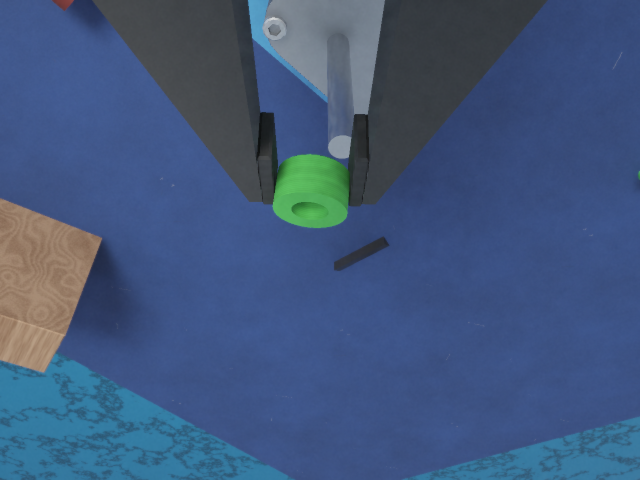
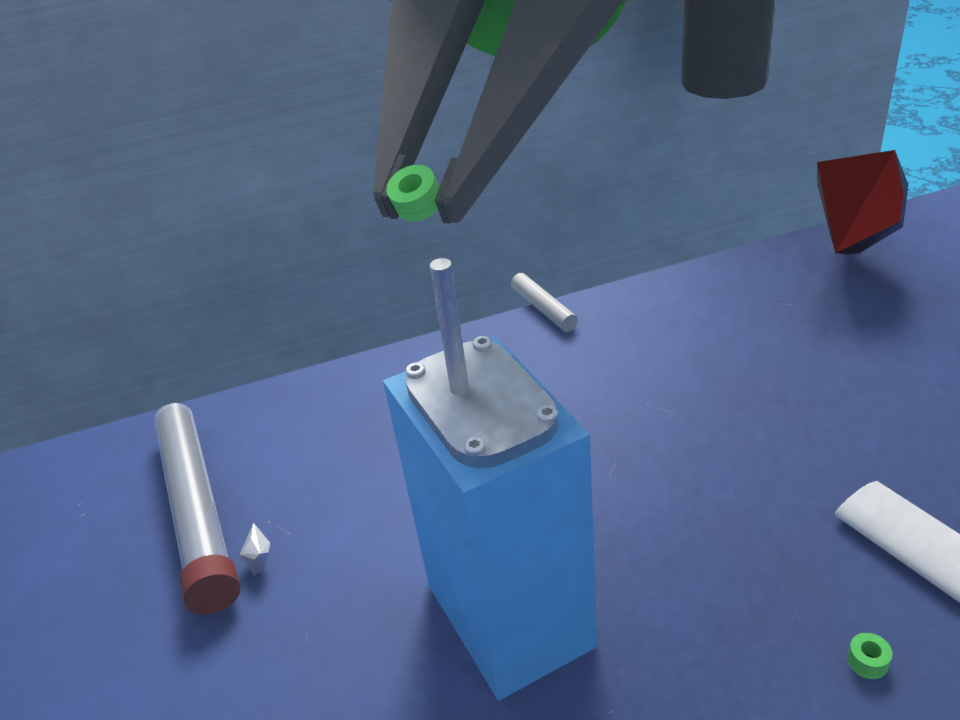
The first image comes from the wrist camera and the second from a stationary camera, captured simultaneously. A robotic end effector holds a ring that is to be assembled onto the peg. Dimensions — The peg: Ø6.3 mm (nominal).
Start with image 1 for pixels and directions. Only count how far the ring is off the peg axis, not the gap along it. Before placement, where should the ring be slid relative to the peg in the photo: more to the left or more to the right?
It should be slid more to the right.
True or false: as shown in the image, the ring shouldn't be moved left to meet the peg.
True
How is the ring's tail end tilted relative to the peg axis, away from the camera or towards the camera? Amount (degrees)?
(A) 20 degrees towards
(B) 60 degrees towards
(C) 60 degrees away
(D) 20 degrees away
D
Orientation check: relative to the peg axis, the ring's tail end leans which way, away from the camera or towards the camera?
Away
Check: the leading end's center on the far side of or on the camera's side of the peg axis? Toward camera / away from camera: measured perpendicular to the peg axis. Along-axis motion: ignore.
Camera's side
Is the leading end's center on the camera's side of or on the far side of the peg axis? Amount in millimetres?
6 mm to the camera's side
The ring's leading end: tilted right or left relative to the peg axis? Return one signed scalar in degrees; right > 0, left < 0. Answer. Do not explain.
6
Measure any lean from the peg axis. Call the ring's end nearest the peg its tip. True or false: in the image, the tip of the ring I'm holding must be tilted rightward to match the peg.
False
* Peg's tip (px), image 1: (342, 147)
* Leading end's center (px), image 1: (314, 173)
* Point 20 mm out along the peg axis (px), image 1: (345, 208)
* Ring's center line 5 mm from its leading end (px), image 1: (311, 196)
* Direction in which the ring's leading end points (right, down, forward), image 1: [0.10, -0.90, 0.42]
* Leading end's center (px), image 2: (420, 203)
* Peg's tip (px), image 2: (440, 264)
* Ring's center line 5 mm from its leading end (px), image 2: (414, 191)
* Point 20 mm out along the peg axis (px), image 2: (431, 203)
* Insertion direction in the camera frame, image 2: [0.10, 0.78, 0.62]
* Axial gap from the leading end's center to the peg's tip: 16 mm
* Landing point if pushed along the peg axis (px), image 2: (428, 251)
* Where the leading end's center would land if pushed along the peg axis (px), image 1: (315, 125)
